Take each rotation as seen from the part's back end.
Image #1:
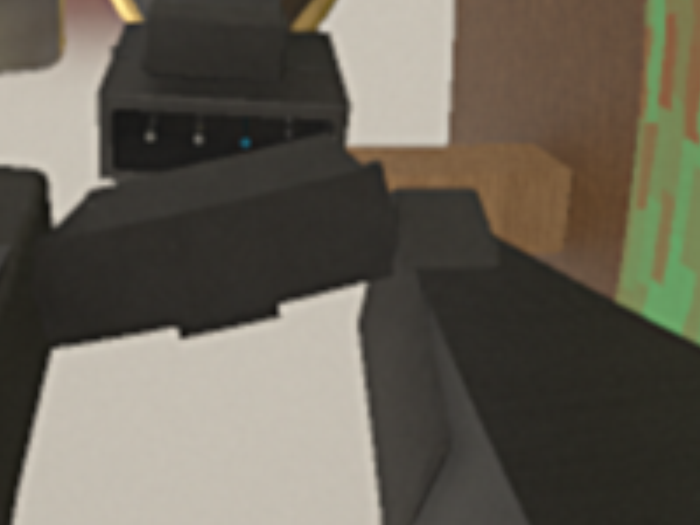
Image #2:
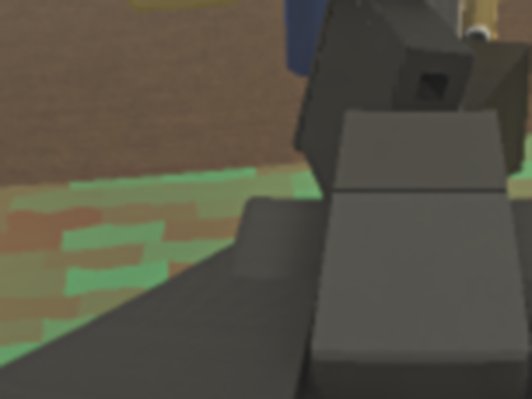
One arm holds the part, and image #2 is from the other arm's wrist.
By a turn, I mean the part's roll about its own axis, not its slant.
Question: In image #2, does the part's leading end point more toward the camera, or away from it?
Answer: toward

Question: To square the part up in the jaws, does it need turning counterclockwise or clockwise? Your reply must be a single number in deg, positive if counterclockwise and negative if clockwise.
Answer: -17

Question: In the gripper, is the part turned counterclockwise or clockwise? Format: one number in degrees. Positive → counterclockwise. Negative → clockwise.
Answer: +17
